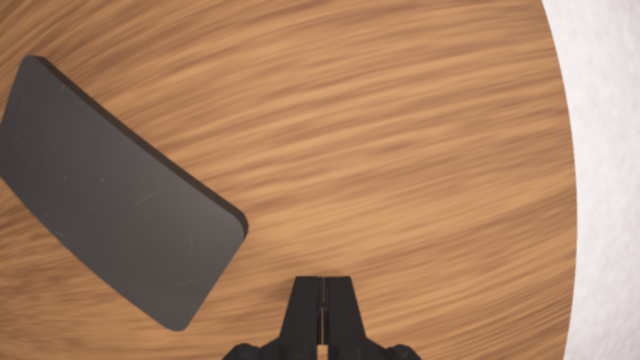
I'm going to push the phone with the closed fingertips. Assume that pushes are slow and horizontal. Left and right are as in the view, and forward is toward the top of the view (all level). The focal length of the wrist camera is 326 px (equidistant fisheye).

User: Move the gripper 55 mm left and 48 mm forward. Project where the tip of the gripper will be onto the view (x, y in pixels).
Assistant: (186, 184)

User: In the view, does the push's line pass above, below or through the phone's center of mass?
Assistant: Above it

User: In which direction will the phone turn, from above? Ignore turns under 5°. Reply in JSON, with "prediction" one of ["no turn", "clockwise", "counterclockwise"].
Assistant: {"prediction": "counterclockwise"}

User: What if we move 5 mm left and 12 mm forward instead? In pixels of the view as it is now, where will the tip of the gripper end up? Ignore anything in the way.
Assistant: (310, 270)
